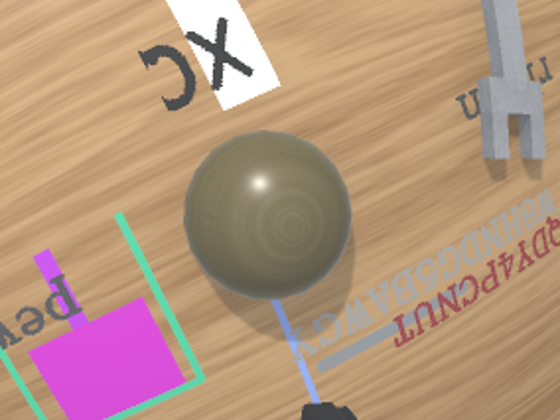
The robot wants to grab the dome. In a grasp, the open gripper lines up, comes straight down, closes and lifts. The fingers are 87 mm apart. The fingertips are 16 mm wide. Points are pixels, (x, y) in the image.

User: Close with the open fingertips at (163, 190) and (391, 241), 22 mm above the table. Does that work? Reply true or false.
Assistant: false
